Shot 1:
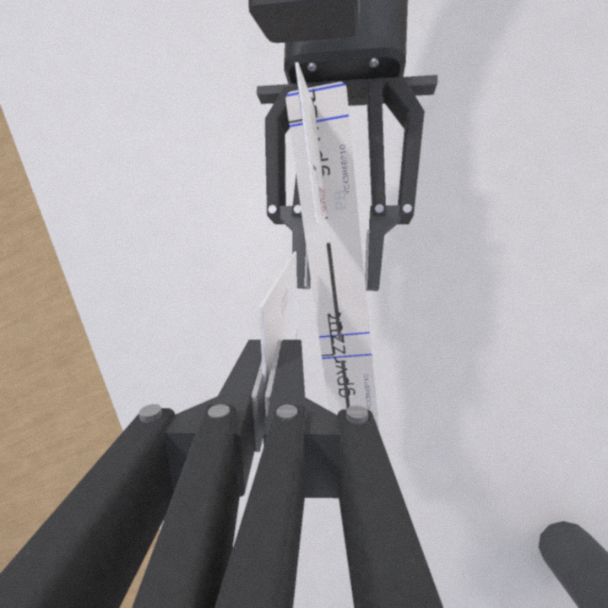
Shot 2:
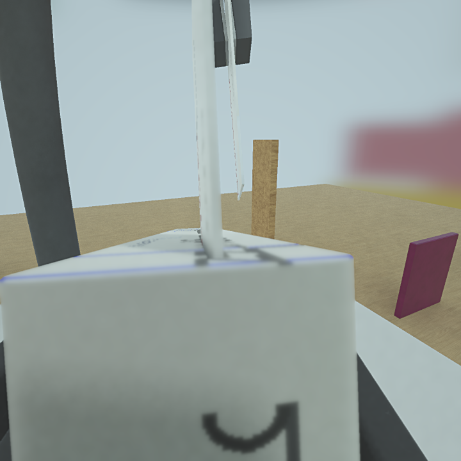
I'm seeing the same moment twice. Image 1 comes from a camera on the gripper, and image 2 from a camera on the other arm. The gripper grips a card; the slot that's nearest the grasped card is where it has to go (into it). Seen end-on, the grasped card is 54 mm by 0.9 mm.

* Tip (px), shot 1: [296, 304]
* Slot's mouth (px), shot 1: [334, 293]
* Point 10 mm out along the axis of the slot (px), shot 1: [333, 298]
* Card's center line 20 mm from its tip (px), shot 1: [291, 317]
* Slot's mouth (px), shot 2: [199, 231]
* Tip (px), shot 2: [240, 194]
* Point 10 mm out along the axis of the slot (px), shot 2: [198, 208]
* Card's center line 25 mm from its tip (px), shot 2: [236, 138]
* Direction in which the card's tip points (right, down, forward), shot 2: [0.08, 1.00, 0.01]
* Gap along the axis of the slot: 0.0158 m
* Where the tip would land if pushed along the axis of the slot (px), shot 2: [242, 229]
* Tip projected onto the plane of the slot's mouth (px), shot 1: [300, 295]

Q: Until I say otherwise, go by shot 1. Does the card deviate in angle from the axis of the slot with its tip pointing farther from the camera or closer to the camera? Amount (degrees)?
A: 0.6 deg closer

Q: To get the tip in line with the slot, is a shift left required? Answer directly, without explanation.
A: No

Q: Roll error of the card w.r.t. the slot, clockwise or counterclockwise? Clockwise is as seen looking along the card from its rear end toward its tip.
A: Clockwise

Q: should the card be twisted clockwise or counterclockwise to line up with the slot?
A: counterclockwise

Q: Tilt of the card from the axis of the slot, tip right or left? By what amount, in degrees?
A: 2.2 deg left

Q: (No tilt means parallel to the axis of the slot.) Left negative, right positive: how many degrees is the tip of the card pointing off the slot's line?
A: -2.2°

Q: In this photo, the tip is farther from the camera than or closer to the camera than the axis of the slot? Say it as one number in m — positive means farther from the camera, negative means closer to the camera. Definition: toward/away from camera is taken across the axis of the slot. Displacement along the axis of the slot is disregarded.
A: 0.0071

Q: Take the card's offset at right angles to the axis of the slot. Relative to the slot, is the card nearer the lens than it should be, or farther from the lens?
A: Farther

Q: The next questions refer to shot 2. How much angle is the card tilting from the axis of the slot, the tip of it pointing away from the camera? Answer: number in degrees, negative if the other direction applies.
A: -1.3

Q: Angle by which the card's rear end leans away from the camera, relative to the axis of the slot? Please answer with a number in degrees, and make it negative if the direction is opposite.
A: 1.3

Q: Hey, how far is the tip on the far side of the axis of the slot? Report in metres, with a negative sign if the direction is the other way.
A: 0.0012
